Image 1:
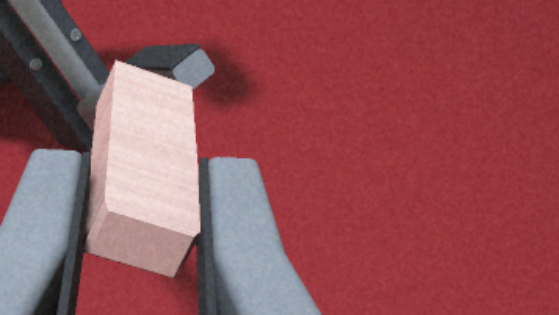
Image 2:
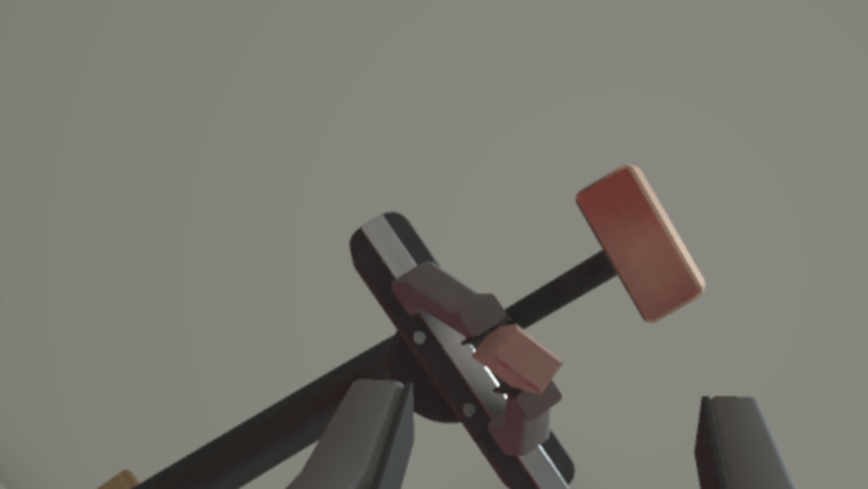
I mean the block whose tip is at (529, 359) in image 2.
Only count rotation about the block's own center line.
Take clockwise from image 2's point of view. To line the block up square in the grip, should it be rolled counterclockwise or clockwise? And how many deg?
18.8° clockwise
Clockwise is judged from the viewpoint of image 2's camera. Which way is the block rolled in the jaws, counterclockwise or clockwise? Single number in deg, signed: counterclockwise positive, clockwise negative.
18.8
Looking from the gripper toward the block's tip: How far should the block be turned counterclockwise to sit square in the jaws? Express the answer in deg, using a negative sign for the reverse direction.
18.8
